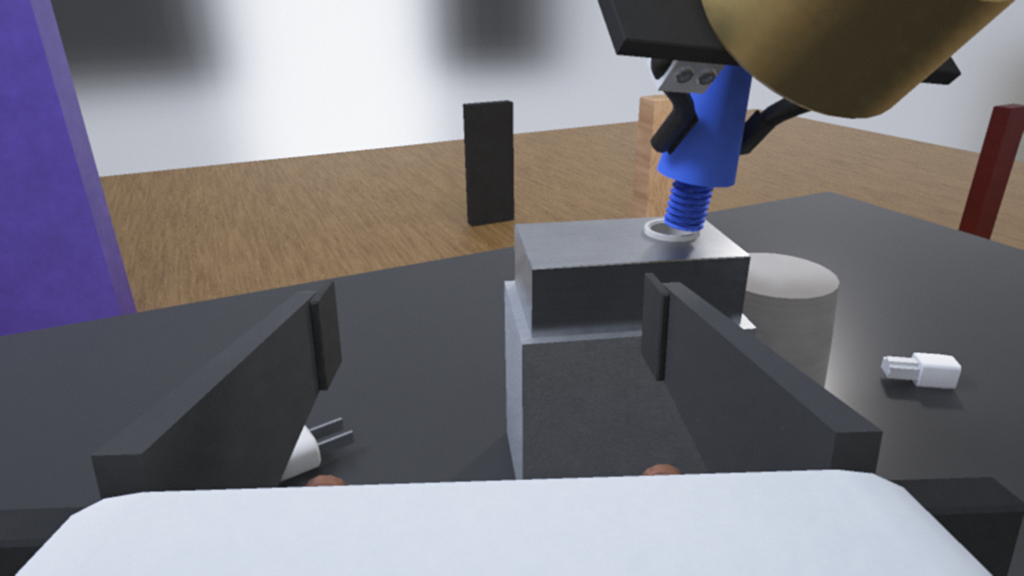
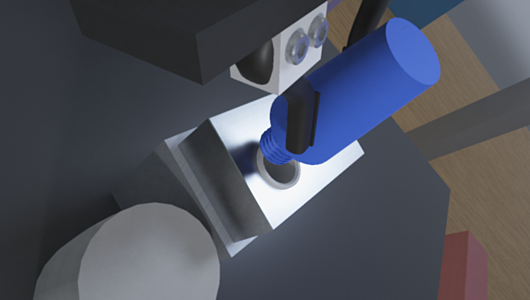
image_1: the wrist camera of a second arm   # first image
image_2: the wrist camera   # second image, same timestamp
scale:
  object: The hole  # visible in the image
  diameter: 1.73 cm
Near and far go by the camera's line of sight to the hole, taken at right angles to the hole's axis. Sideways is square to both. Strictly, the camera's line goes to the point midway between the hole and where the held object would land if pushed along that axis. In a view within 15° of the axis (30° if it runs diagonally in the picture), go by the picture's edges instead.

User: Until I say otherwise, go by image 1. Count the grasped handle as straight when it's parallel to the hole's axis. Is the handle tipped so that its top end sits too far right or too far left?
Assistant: right
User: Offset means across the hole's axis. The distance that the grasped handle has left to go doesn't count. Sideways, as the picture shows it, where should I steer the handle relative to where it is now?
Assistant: Further left
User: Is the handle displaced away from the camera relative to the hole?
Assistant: No
